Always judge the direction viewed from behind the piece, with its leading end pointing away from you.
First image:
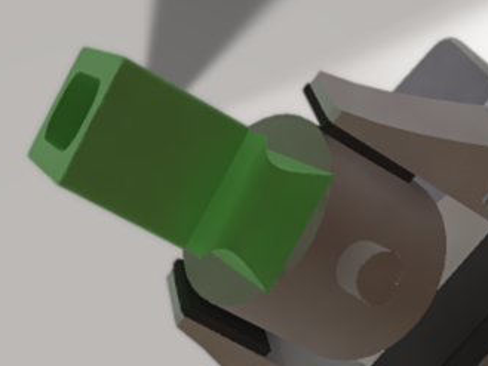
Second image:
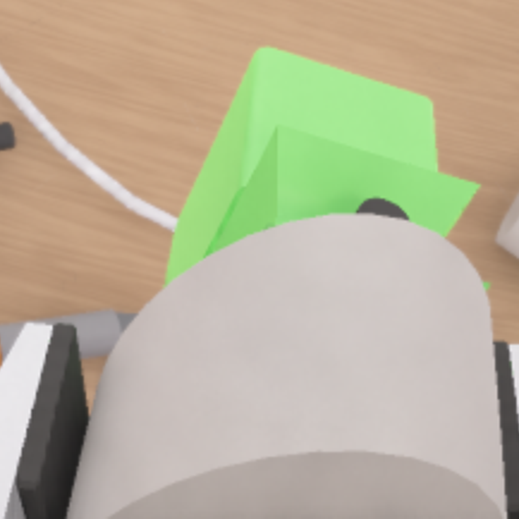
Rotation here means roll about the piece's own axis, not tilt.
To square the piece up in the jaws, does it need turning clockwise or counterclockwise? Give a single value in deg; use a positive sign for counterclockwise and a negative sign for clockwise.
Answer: 19

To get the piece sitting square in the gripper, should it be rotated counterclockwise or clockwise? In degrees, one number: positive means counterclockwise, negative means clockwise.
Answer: 19
